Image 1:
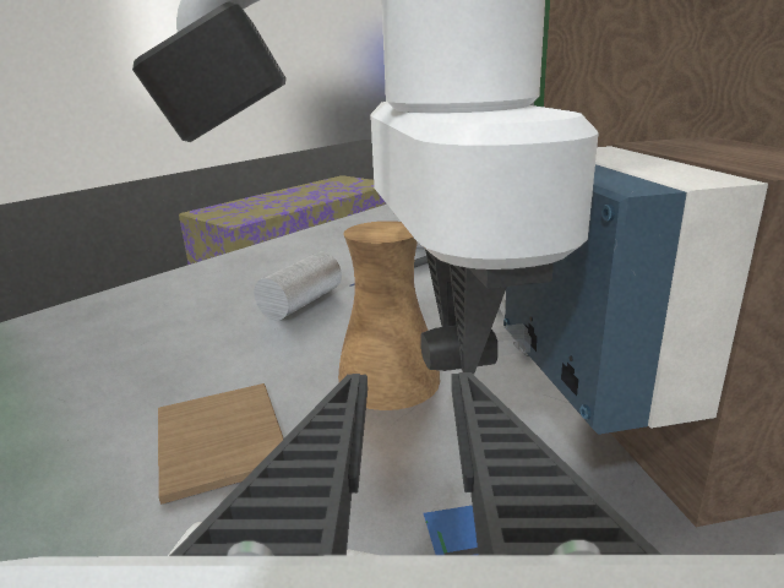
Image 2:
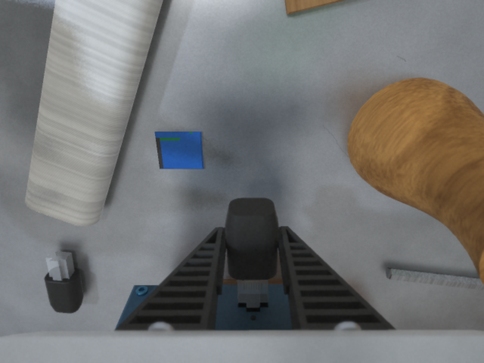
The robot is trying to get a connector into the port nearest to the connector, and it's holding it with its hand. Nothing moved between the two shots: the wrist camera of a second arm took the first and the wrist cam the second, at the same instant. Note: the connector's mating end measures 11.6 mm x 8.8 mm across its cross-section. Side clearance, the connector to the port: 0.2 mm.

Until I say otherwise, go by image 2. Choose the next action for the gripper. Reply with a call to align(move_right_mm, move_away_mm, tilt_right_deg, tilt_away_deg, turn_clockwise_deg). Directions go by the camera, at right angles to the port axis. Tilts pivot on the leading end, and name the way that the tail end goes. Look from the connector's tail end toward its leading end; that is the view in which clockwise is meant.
align(0.0, 0.1, 0, 0, 0)
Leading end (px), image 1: [525, 338]
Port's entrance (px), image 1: [530, 337]
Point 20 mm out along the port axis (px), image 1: [483, 343]
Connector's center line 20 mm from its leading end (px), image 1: [478, 344]
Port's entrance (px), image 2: [253, 300]
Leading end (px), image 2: [252, 296]
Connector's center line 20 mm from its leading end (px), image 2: [252, 257]
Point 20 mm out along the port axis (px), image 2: [252, 261]
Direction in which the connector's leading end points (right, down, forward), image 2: [0.03, 0.89, 0.45]
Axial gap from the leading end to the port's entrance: 2.3 mm
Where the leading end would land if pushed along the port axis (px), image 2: [253, 300]
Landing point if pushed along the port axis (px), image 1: [530, 337]
